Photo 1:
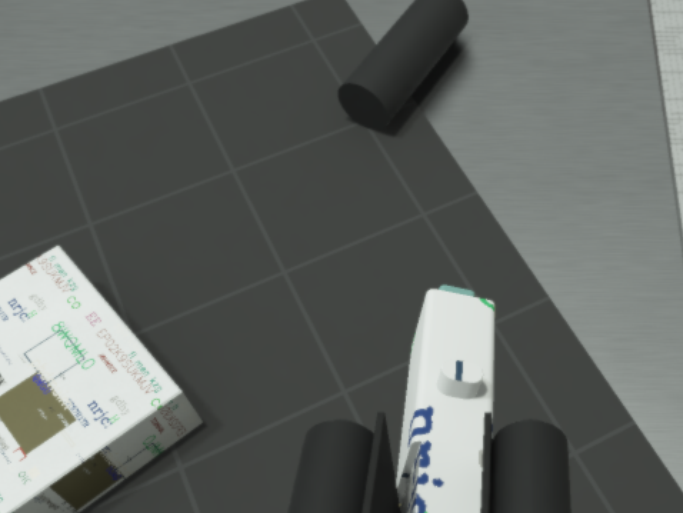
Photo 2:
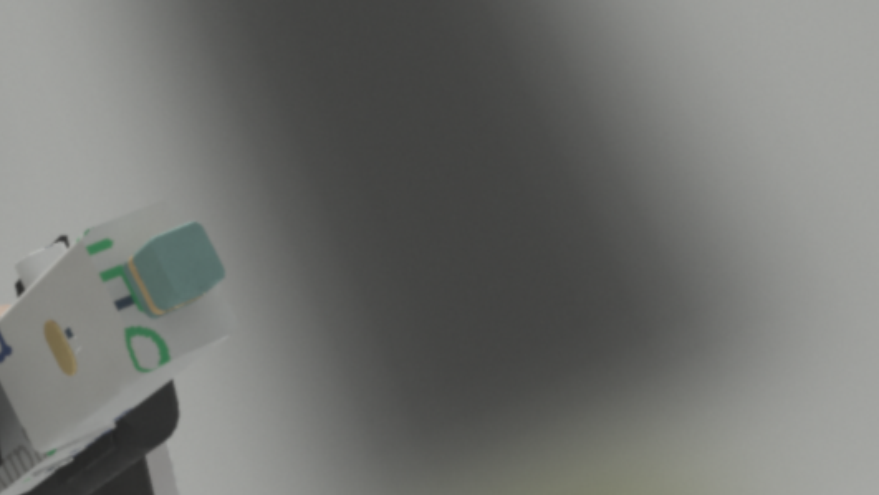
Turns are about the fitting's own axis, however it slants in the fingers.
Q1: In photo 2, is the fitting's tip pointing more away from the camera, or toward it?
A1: toward
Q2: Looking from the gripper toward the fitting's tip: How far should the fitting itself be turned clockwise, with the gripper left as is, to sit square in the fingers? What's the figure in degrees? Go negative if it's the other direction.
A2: -16
